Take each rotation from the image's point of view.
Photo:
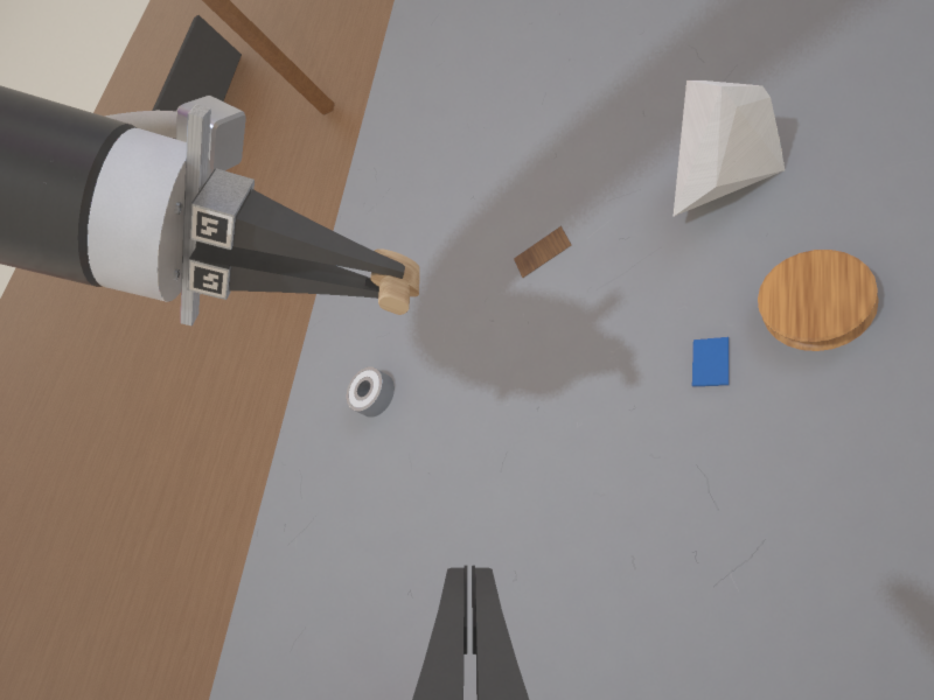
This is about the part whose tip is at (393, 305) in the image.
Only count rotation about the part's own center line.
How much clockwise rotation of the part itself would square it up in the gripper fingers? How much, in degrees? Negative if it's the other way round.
-9
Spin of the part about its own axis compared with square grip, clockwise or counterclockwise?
Clockwise
